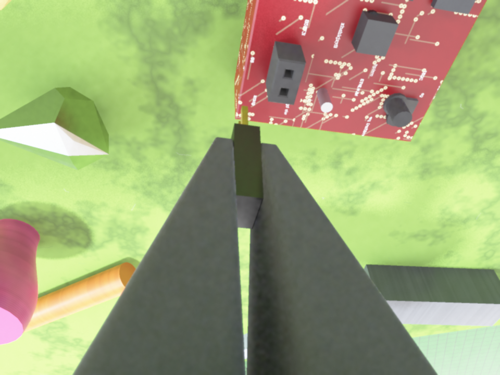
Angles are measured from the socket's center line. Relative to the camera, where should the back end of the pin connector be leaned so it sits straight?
Toward the camera

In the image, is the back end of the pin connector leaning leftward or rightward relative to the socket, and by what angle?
Leftward, 2°

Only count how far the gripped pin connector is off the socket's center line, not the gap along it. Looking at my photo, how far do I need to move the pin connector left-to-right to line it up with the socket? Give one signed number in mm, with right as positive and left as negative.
+12 mm

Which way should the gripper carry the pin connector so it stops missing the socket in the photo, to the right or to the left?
It should carry it to the right.

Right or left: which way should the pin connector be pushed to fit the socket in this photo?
It should be pushed to the right.

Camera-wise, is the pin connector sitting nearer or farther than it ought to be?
farther
